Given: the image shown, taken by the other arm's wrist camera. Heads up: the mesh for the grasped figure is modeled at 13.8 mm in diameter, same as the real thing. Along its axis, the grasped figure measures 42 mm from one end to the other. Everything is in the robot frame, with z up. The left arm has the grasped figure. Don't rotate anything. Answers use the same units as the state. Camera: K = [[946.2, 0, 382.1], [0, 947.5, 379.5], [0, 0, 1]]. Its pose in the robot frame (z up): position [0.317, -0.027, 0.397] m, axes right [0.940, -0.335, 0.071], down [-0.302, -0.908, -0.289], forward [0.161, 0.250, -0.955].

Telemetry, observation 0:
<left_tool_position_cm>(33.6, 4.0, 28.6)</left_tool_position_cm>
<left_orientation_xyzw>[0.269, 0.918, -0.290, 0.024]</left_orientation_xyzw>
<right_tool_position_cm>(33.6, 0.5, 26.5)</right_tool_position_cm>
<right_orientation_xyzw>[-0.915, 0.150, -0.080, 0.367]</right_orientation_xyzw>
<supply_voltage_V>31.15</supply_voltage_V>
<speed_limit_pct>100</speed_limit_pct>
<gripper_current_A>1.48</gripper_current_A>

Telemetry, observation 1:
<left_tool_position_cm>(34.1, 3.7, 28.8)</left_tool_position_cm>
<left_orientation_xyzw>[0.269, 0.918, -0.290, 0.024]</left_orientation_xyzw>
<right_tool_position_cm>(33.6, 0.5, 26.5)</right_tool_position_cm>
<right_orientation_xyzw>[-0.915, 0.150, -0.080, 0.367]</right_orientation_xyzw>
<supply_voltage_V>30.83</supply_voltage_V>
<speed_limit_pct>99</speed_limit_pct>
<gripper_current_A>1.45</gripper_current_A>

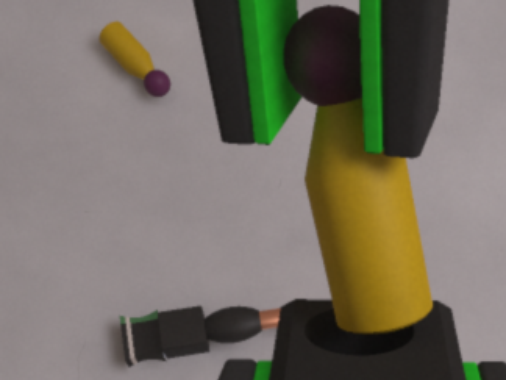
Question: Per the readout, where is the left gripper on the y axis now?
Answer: 3.7 cm

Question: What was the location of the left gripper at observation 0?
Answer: (33.6, 4.0, 28.6)
